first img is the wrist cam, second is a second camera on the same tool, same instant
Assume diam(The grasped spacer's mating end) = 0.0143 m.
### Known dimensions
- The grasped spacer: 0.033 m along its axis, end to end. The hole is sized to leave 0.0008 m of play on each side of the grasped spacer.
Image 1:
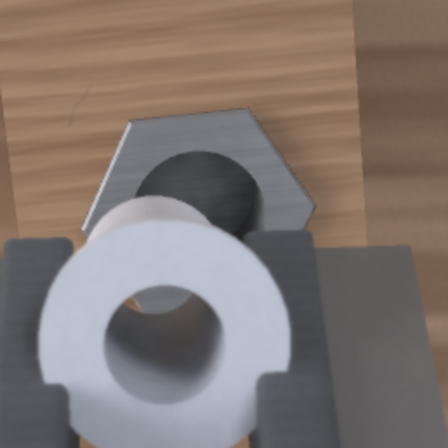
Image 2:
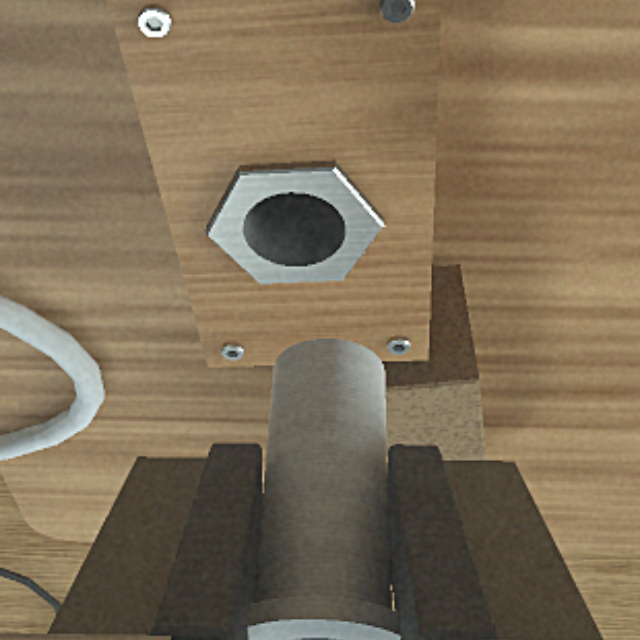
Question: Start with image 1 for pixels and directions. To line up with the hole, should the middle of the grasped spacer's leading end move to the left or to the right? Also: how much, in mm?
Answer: right, 5 mm

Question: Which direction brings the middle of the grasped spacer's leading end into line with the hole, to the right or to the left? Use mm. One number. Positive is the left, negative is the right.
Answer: -5

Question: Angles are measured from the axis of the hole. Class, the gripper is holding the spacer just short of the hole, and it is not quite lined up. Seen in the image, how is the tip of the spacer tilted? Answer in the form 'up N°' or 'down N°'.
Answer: down 1.8°

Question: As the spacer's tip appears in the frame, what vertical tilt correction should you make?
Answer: Tip tilted up

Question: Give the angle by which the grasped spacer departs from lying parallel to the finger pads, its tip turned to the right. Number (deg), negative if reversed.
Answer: -1.3

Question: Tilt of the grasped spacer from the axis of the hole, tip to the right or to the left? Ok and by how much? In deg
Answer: left, 1.3 degrees

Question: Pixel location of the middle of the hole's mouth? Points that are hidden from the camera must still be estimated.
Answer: [198, 218]

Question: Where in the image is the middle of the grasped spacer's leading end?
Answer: [153, 267]

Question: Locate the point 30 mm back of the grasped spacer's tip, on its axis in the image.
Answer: [163, 336]

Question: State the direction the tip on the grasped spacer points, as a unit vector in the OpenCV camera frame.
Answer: [-0.01, -0.23, 0.97]

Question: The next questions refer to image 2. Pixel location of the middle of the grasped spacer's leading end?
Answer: [329, 371]

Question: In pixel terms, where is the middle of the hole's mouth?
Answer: [294, 231]

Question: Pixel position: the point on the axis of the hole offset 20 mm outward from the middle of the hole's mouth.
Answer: [289, 334]

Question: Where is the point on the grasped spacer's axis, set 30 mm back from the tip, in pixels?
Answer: [322, 621]

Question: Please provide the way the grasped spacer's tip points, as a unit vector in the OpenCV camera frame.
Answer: [0.04, -0.69, 0.72]

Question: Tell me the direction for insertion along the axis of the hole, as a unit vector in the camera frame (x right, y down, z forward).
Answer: [0.02, -0.67, 0.74]

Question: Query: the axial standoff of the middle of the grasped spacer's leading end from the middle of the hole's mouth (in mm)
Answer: 26 mm

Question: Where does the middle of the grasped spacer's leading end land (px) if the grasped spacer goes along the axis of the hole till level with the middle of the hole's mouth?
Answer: [329, 231]

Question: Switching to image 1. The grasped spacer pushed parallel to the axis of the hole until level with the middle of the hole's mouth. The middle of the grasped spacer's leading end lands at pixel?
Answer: [153, 220]
